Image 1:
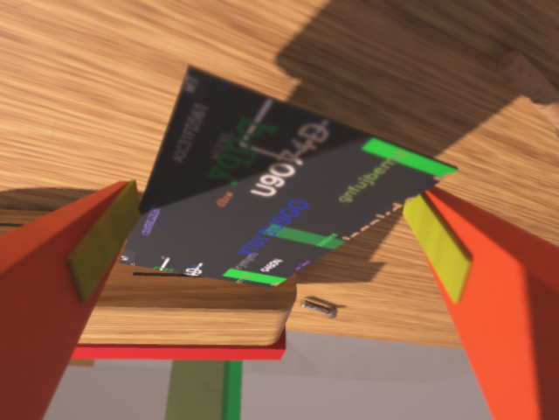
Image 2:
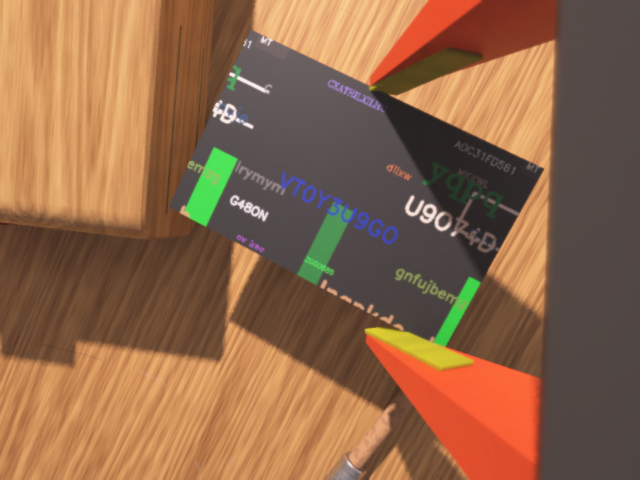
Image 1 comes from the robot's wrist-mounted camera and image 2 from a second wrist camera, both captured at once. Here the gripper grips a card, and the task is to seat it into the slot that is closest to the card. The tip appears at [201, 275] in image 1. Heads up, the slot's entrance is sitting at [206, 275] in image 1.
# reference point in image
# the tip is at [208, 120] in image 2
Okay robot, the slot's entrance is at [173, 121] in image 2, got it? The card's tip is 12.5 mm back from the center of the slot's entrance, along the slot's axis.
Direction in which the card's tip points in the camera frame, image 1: [-0.44, 0.43, 0.78]
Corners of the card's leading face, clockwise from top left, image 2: [247, 33], [248, 35], [171, 202], [170, 202]
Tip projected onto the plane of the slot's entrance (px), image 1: [203, 288]
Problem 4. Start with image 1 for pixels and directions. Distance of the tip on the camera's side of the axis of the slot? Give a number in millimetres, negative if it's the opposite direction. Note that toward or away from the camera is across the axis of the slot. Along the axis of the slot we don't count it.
5
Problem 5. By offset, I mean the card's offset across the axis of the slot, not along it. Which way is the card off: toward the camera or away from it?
Toward the camera, 5 mm.
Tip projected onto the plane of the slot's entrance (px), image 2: [166, 116]
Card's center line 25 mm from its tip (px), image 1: [225, 250]
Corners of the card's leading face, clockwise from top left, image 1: [124, 261], [268, 285], [268, 288], [123, 264]
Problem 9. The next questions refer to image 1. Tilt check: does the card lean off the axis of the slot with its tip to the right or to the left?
Left
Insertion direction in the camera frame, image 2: [-0.99, -0.11, 0.08]
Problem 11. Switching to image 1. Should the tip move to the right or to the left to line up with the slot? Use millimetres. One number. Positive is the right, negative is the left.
2
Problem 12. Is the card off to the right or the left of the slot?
It's off to the left.
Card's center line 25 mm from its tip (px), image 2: [287, 159]
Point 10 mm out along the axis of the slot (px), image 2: [206, 124]
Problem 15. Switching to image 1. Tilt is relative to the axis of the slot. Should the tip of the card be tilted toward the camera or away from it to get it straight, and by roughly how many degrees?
Toward the camera, 8.1°
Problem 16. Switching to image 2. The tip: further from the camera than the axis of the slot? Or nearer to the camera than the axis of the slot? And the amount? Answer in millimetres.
5 mm nearer
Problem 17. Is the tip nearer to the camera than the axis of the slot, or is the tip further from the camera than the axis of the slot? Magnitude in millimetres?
5 mm nearer
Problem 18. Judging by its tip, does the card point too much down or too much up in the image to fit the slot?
up
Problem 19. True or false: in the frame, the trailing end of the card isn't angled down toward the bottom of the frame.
False
